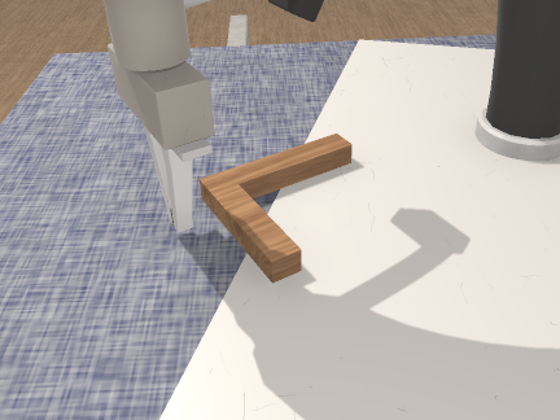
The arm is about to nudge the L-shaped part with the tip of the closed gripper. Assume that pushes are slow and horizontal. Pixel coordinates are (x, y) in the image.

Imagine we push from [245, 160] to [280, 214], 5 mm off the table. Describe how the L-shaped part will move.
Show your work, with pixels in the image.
In the image, it goes mostly down.
The center of mass is at [269, 192]. Projected to the push's height, it's at [269, 198].
The push's line passes through the center of mass.
Pushing down, through the center of mass, slides it with almost no turn.
Answer: It slides along with almost no turn.
